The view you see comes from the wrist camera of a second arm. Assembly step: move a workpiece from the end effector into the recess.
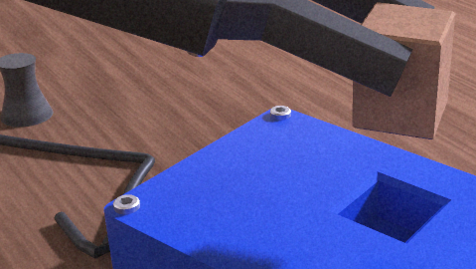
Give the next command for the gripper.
Twist the workpiece 19 degrees clockwise, as seen from its upper end. Shift the workpiece 1 mm left and 1 mm away from the camera. Then slide it straight in.

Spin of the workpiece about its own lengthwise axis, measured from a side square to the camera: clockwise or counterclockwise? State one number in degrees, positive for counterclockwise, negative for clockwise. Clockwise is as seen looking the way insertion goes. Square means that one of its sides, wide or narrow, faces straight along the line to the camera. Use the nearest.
-11
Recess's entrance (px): (391, 205)
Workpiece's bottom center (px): (401, 115)
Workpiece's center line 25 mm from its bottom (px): (406, 26)
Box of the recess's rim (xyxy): [336, 175, 443, 238]
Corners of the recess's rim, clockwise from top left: (336, 209), (378, 175), (443, 200), (404, 238)
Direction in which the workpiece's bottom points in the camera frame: [-0.02, 0.85, 0.53]
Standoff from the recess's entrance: 29 mm
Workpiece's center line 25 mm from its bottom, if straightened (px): (407, 25)
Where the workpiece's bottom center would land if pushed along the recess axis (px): (394, 206)
